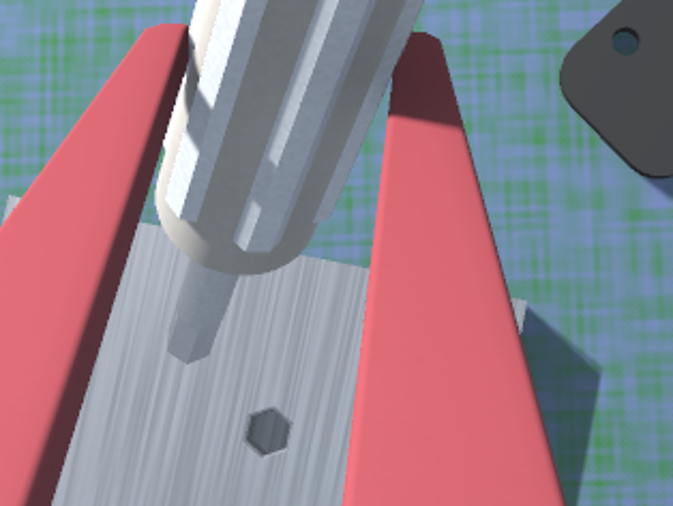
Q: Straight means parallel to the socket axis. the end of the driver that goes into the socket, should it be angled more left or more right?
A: right
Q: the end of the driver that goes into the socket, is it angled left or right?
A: left
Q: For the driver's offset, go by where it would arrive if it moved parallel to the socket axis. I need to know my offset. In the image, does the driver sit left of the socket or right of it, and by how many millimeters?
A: Left of it, 7.8 mm
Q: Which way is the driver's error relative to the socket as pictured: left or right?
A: Left
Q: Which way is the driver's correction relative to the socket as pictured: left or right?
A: Right
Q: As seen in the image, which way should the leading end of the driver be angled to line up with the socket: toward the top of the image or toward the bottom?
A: top
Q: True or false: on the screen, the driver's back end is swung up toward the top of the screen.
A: True
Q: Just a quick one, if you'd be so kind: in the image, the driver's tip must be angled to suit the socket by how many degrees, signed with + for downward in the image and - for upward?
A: -24°
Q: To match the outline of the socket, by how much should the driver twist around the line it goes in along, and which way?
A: Clockwise, 9°.
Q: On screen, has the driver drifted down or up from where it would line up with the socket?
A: Up
